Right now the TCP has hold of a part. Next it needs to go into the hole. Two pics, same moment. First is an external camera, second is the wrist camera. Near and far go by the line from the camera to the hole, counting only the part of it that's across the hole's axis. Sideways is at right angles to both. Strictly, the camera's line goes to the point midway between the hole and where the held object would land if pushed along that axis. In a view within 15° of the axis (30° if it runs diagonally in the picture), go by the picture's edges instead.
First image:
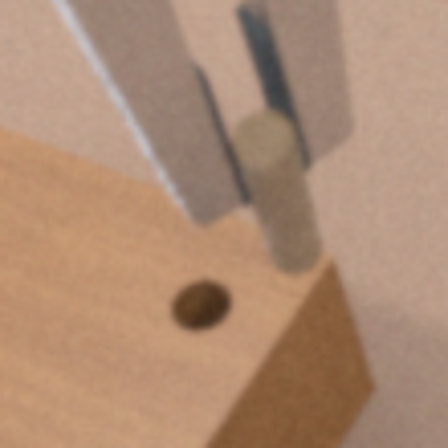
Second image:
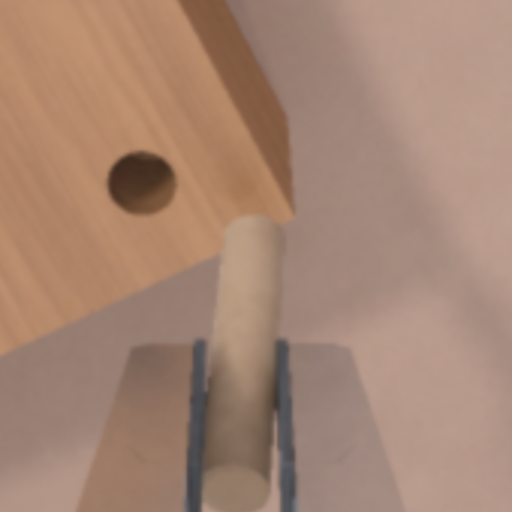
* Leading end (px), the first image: x=295, y=250
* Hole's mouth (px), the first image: x=201, y=305
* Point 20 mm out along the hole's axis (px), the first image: x=148, y=180
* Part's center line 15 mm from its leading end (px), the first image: x=279, y=193
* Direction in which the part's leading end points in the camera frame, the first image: [-0.09, 0.34, 0.93]
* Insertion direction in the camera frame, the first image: [0.04, 0.58, 0.82]
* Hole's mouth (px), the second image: x=142, y=183
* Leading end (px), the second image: x=255, y=236
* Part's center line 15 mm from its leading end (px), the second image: x=244, y=364
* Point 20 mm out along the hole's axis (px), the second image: x=127, y=285
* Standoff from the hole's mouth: 4 mm
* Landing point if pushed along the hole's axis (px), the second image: x=254, y=217
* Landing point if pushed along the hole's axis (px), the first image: x=303, y=273
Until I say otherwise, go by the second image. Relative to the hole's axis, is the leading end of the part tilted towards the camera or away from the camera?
Towards
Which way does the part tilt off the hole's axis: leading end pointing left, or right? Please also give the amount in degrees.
2° right
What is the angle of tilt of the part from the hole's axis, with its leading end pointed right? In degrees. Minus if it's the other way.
2
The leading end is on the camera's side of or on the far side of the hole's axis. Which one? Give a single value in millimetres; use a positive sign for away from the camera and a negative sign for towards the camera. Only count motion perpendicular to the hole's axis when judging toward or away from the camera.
2
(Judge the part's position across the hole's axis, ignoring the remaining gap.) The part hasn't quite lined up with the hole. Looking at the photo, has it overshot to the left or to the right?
It has overshot to the right.
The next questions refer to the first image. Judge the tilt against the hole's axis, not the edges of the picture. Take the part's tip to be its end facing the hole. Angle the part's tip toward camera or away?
toward
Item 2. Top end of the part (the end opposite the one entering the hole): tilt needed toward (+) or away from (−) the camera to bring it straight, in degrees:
-17°
